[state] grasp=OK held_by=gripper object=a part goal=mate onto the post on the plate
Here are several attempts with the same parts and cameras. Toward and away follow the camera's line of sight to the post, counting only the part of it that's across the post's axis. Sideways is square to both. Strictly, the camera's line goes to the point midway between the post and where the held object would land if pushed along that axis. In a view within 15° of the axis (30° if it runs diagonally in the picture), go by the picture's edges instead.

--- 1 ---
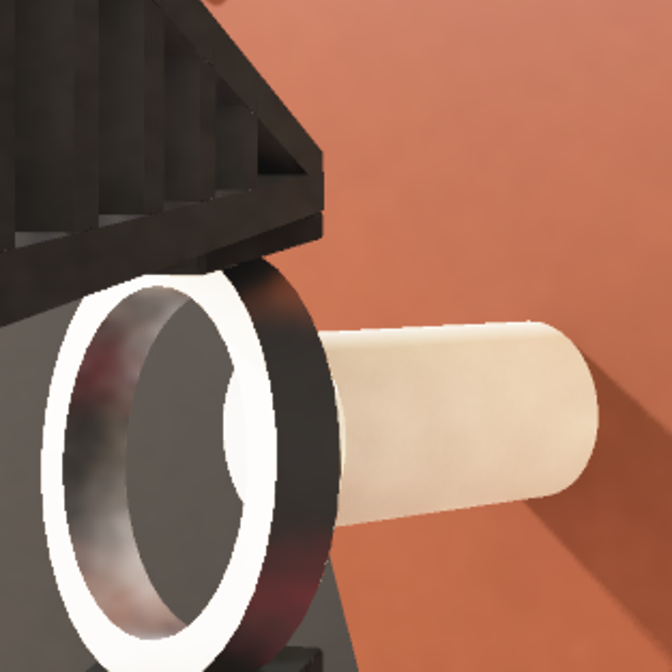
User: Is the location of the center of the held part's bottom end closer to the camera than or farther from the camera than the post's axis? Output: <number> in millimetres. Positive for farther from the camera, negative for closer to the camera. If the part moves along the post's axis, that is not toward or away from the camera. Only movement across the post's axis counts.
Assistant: -5
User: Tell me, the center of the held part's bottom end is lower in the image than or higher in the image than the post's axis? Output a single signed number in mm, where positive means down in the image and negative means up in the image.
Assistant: +2
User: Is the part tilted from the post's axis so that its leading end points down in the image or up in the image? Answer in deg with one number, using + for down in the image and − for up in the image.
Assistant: +4.4
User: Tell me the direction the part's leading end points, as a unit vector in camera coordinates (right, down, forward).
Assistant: [0.77, 0.12, 0.63]

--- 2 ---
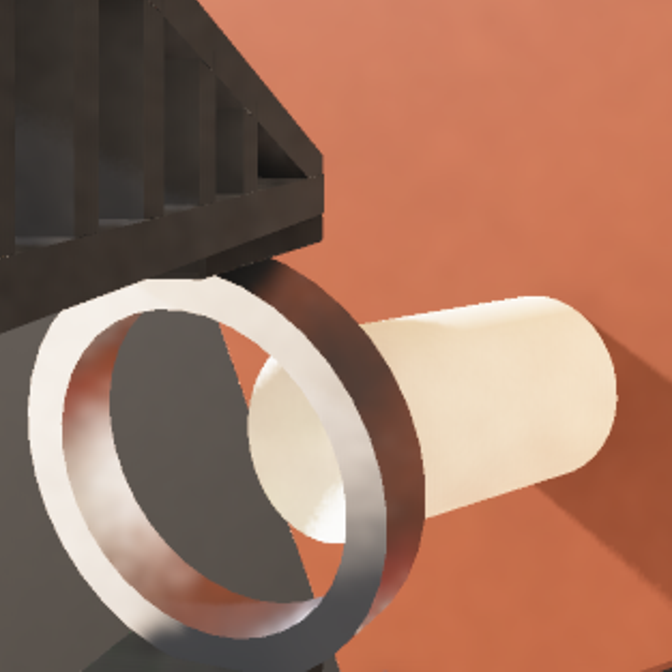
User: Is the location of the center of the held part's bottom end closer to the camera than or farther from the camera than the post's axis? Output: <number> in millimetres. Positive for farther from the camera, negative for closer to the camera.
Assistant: +5
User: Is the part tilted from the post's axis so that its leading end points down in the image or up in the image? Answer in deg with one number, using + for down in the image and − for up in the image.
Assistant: -13.9
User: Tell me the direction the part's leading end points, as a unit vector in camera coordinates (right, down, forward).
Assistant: [0.49, -0.22, 0.84]

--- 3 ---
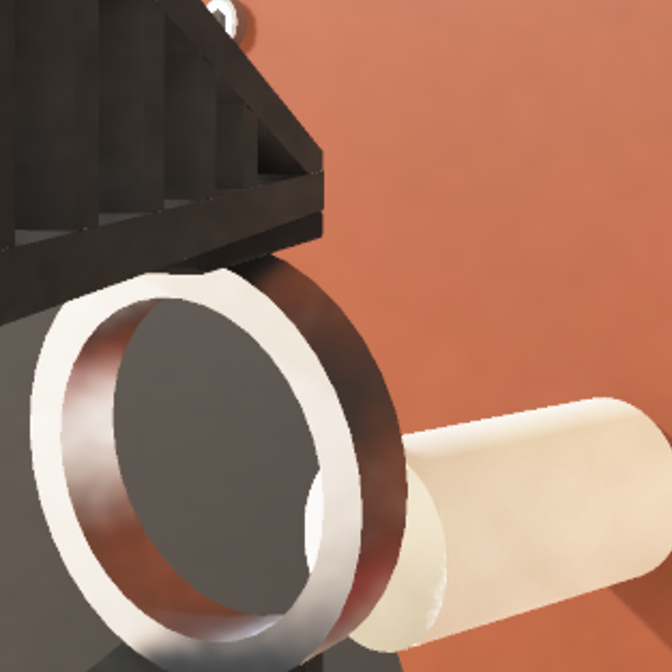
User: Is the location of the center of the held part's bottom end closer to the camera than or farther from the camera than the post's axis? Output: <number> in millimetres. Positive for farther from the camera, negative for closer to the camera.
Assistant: +2
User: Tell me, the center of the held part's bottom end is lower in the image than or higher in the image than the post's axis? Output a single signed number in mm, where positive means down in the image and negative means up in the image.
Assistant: -10
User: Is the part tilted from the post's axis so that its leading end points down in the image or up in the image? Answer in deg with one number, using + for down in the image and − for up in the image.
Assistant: -8.2
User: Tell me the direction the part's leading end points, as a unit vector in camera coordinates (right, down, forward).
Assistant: [0.57, -0.10, 0.82]

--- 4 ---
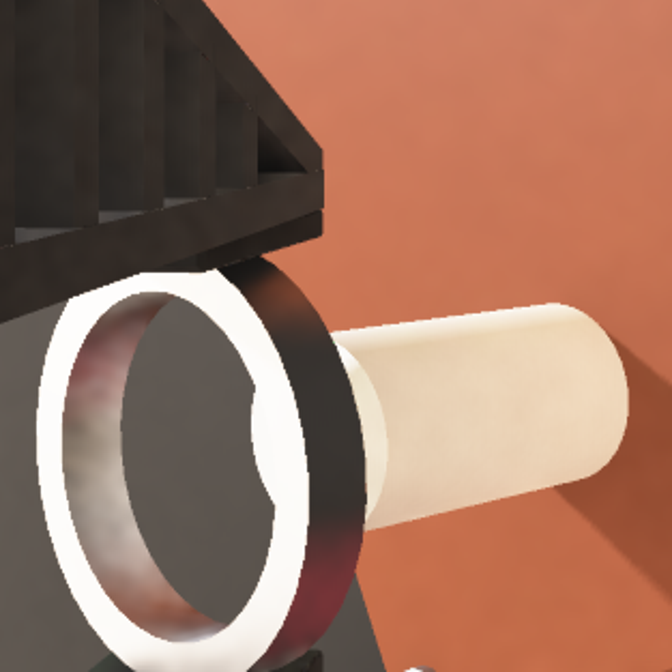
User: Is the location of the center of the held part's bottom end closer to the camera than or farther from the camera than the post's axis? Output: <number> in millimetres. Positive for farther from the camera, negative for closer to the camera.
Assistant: 0
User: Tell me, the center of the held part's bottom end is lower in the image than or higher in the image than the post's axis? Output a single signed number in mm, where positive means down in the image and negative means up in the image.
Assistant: 0
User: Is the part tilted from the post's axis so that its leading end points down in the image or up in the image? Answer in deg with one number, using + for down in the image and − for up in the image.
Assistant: 0.0
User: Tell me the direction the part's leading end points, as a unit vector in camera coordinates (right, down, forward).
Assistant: [0.70, 0.00, 0.71]

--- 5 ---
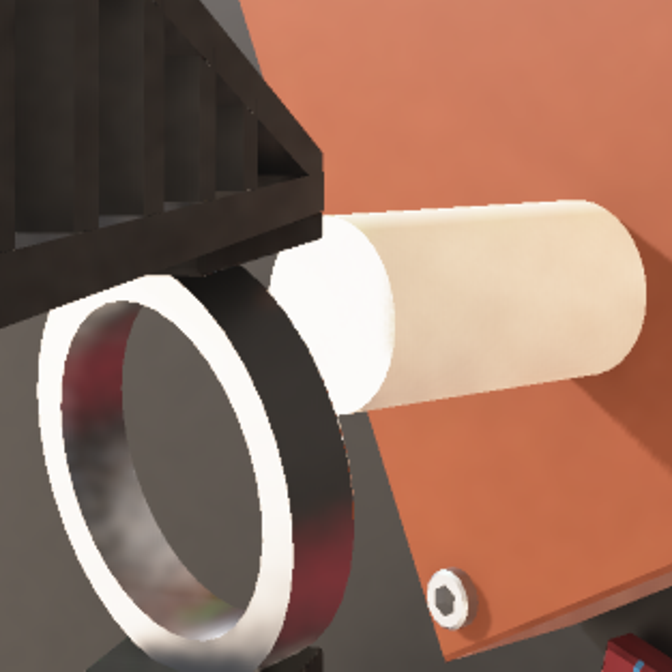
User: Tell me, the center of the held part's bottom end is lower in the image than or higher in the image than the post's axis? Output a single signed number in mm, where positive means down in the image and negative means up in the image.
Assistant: +9
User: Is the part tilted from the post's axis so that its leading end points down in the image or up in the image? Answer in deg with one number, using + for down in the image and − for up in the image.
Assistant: -9.0
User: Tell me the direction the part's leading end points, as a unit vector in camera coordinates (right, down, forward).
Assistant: [0.73, -0.16, 0.66]

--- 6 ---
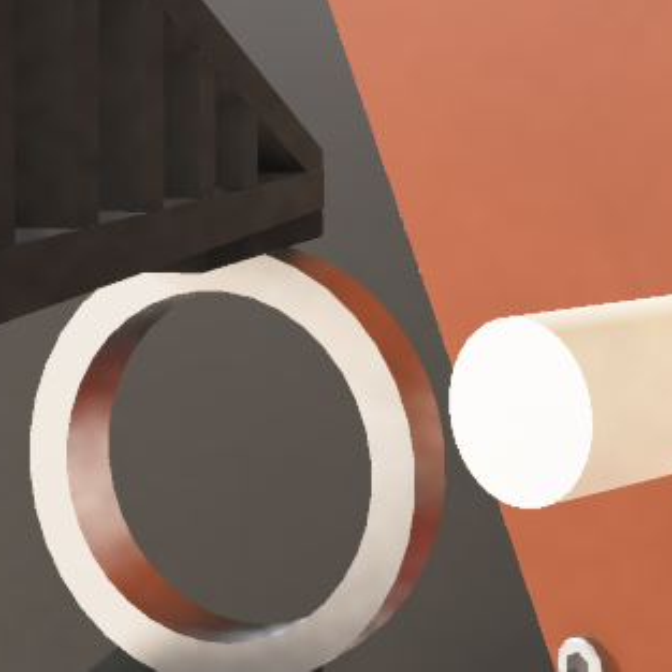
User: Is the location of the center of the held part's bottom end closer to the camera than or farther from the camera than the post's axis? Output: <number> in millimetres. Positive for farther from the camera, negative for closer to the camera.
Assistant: +5
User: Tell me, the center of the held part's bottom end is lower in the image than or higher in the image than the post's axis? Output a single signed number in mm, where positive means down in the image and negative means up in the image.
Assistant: -1
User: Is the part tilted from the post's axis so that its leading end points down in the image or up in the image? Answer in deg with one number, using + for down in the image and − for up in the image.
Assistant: -3.9
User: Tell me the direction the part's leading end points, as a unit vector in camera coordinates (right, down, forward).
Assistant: [0.40, 0.02, 0.92]

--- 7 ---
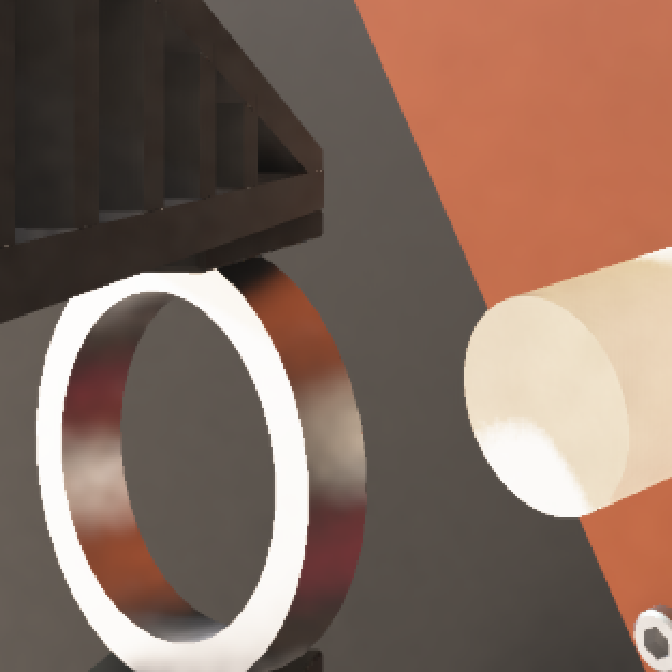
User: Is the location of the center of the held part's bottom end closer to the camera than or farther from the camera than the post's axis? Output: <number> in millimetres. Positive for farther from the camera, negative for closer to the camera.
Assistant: +23
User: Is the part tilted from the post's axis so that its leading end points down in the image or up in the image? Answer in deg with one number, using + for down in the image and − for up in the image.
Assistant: +6.6
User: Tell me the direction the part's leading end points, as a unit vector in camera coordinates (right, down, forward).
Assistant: [0.70, 0.00, 0.71]
